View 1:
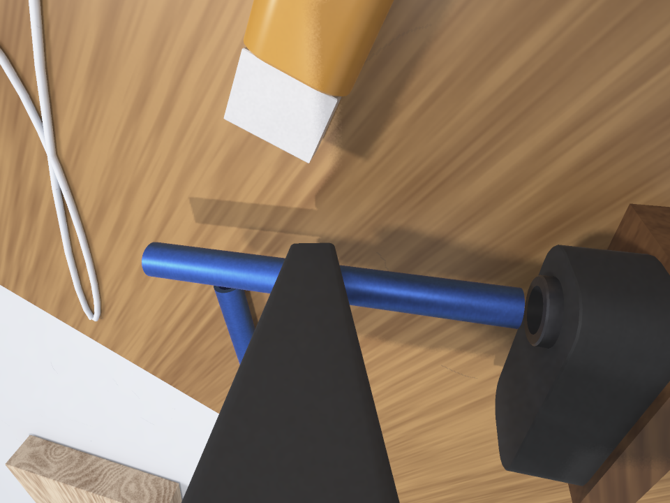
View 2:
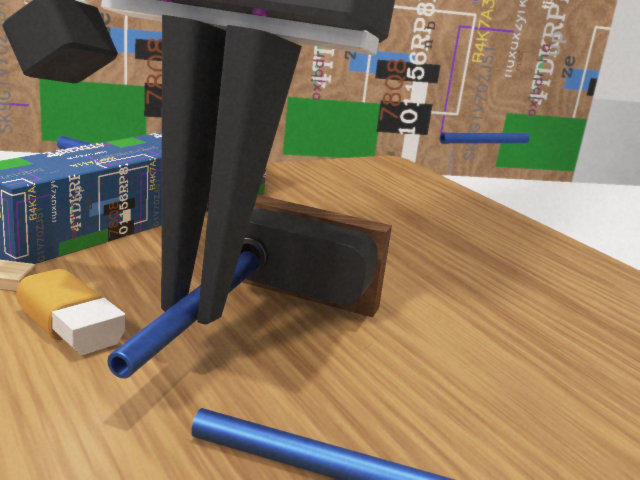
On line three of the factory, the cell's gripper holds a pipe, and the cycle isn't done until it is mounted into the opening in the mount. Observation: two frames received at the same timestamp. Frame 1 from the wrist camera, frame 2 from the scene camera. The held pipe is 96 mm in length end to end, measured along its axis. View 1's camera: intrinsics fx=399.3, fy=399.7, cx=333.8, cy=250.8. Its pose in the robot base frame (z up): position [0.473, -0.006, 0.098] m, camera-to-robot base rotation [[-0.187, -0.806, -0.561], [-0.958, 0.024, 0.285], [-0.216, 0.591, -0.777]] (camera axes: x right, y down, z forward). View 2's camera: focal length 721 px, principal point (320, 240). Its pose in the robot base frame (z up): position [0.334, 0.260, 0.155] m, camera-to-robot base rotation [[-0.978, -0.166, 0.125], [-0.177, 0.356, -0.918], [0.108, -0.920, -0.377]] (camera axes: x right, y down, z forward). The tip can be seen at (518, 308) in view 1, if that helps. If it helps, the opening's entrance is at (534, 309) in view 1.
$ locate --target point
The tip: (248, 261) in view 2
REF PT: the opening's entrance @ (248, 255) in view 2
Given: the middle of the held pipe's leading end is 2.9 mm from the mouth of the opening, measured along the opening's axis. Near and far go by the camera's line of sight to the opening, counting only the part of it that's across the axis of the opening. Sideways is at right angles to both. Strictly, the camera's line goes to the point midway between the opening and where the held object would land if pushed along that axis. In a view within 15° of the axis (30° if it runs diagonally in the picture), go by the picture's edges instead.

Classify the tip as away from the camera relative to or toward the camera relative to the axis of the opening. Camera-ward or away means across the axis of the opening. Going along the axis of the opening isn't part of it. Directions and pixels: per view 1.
away
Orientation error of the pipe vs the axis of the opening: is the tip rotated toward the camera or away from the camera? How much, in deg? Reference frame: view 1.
0°
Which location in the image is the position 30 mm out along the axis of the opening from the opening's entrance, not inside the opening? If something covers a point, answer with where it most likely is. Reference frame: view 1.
(401, 292)
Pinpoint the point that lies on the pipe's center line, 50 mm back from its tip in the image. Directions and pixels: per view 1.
(311, 280)
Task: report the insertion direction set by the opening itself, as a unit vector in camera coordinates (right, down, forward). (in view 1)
[0.98, 0.12, -0.18]
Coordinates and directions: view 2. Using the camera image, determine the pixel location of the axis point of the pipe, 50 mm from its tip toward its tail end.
(191, 307)
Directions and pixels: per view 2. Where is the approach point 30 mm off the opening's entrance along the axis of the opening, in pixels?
(216, 280)
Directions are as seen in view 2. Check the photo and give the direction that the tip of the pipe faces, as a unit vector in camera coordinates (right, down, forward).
[0.35, -0.32, 0.88]
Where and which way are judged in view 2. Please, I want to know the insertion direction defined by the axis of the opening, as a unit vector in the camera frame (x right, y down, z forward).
[0.35, -0.32, 0.88]
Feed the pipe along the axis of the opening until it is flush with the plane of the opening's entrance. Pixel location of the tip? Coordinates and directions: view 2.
(251, 259)
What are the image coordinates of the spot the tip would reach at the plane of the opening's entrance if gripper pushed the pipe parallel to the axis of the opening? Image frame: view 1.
(531, 310)
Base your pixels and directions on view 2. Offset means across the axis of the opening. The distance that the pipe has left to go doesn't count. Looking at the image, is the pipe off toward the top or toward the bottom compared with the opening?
It's off toward the bottom of the image.
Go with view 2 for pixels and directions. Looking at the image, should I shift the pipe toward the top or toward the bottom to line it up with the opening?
Shift it toward the top of the image.
